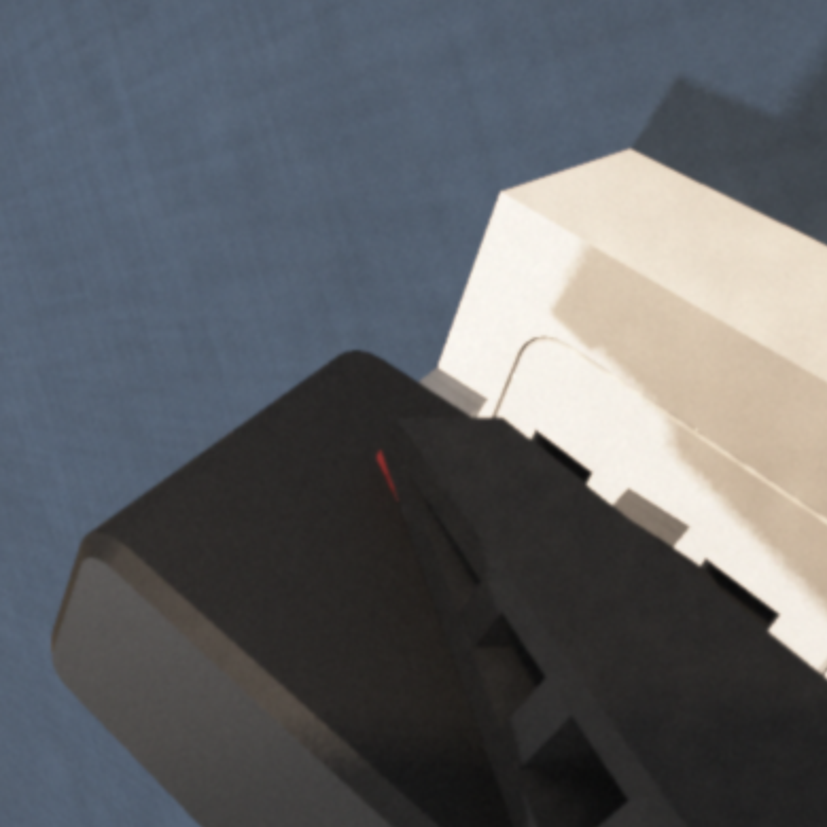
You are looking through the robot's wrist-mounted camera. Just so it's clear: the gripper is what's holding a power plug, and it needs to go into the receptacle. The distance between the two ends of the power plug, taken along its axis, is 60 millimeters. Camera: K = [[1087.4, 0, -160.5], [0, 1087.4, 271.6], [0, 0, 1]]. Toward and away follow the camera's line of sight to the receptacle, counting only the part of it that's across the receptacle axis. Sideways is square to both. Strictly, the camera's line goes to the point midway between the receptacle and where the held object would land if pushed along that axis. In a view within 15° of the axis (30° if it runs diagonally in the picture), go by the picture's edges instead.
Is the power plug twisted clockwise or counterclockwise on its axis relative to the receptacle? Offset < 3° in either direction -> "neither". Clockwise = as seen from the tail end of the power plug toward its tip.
clockwise
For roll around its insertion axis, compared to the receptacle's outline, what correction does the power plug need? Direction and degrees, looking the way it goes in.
Counterclockwise 6°
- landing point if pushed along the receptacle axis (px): (619, 421)
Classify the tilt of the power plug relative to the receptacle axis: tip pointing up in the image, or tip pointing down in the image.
up
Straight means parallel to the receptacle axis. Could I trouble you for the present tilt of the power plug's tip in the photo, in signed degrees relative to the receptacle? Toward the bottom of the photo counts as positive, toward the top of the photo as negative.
-13°
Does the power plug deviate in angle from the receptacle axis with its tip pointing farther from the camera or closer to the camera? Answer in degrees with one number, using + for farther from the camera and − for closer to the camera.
10
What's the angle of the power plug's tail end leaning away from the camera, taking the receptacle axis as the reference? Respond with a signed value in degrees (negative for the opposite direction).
-10
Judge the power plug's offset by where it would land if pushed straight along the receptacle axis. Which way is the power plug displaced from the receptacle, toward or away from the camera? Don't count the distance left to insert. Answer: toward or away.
toward
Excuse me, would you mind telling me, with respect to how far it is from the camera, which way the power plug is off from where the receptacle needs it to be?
Too near the camera
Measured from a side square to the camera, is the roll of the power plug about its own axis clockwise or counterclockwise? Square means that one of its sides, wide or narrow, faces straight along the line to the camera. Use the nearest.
counterclockwise
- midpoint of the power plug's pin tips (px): (549, 451)
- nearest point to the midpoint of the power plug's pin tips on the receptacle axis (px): (568, 561)
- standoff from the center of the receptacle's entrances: 11 mm
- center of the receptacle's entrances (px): (637, 529)
